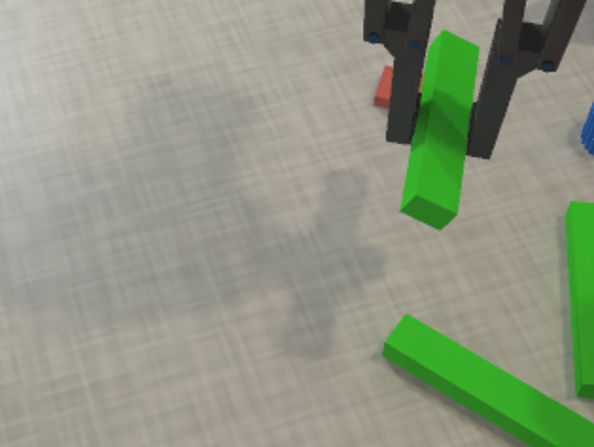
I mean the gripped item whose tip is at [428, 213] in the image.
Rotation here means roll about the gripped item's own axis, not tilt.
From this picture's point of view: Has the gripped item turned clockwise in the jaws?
Yes

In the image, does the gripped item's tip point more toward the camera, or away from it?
Toward

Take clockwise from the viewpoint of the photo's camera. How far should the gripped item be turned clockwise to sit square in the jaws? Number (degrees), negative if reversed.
-22.5
